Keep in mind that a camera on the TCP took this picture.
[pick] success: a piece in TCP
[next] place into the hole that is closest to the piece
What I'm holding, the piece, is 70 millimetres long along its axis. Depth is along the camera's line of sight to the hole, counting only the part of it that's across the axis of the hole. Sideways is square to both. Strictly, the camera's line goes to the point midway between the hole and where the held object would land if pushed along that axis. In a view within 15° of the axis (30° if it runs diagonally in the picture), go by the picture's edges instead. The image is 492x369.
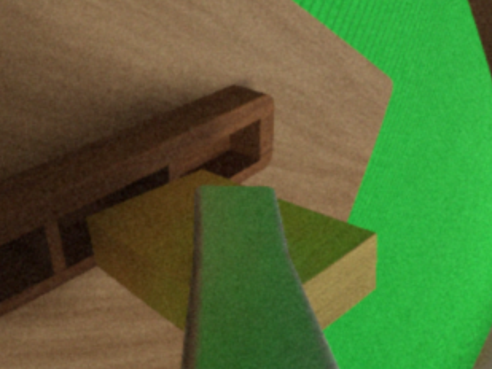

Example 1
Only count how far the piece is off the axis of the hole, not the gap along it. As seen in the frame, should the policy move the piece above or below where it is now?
Below
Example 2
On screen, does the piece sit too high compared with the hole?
Yes
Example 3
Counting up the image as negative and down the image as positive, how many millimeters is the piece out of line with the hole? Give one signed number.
-5.1 mm
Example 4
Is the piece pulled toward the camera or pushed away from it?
pushed
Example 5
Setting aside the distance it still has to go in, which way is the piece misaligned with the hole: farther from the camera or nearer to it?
Farther
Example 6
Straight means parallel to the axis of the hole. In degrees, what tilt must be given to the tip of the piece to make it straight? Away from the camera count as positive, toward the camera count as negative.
-11°
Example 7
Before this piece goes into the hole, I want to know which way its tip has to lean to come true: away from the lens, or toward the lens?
Toward the lens
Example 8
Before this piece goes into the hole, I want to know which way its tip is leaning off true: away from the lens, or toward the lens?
Away from the lens
